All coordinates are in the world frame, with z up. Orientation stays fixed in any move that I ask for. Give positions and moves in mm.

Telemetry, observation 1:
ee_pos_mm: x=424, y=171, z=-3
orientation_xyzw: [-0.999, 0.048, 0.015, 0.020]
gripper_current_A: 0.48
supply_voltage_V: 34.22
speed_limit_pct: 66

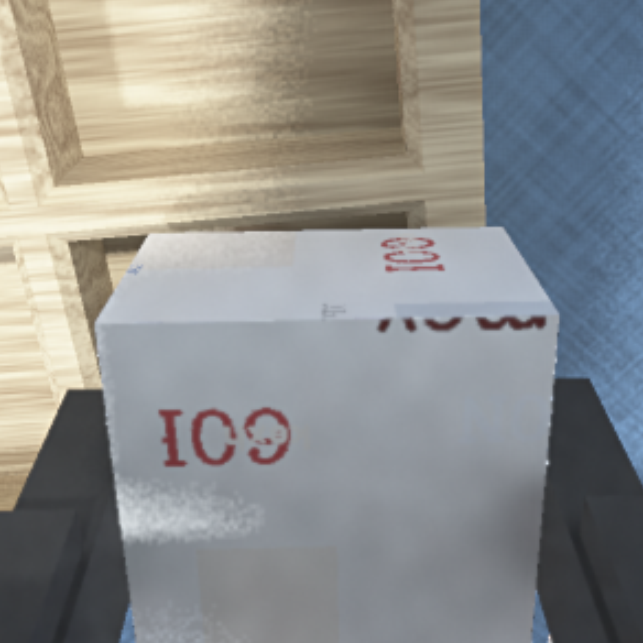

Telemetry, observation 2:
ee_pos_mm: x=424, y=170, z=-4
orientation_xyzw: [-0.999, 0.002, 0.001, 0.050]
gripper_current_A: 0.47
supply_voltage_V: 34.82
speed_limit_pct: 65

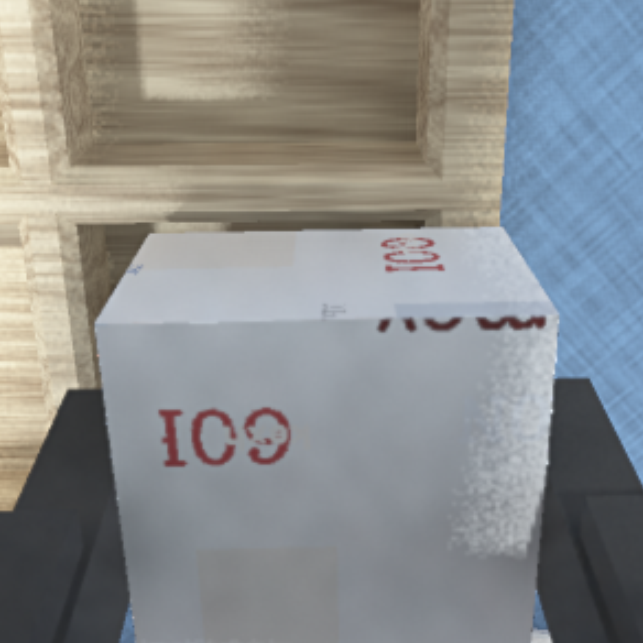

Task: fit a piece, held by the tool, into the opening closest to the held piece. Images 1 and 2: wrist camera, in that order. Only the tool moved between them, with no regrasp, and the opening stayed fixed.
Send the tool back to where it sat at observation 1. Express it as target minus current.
x=0, y=1, z=1
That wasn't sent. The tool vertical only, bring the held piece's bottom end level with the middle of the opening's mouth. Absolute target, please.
x=424, y=170, z=-6
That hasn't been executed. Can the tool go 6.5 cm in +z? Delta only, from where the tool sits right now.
x=0, y=0, z=65
